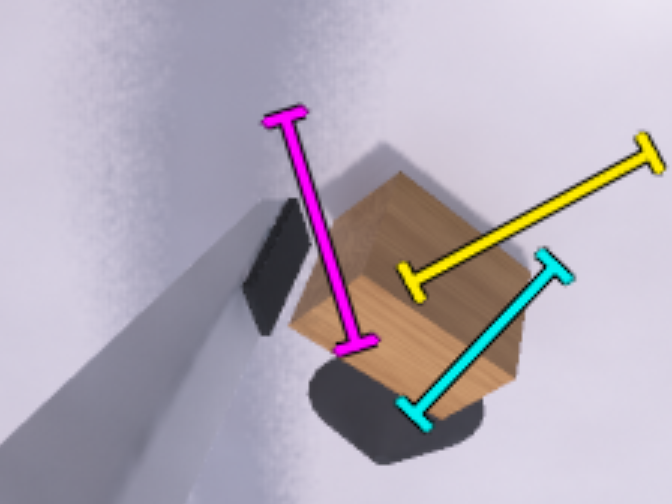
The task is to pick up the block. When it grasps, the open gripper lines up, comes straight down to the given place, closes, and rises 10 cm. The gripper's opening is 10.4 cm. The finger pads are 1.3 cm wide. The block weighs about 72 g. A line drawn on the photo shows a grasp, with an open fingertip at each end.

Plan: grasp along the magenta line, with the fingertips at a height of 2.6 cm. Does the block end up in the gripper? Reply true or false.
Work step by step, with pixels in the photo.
Open fingertips: (284, 116) and (356, 345)
Way in: clear.
The fingers overlap it by 2.2 cm from their tips.
They meet a corner or a slope.
That's too steep for friction to hold.
Answer: false
